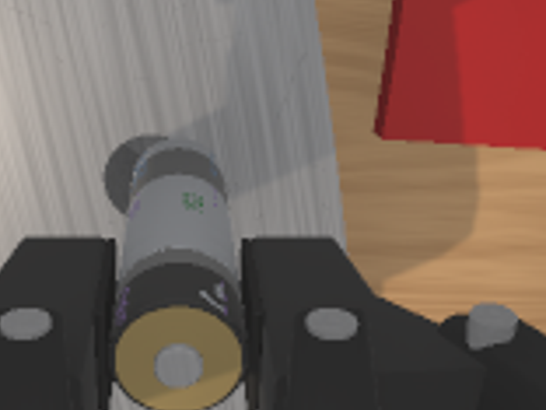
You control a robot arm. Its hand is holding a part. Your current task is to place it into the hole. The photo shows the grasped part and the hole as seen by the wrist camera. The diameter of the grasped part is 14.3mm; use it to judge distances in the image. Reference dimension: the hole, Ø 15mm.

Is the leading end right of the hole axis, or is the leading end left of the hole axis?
Right

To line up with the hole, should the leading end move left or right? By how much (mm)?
4 mm left

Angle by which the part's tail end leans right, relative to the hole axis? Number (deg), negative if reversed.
0.0

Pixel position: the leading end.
(178, 180)

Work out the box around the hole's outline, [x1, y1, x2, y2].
[104, 134, 198, 223]

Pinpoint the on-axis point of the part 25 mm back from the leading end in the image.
(178, 252)

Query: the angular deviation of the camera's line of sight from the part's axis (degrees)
21.5

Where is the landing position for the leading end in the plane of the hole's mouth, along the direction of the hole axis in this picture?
(178, 177)

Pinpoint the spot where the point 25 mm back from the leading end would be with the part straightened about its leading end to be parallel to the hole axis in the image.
(178, 252)

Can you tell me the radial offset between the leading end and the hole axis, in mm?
4
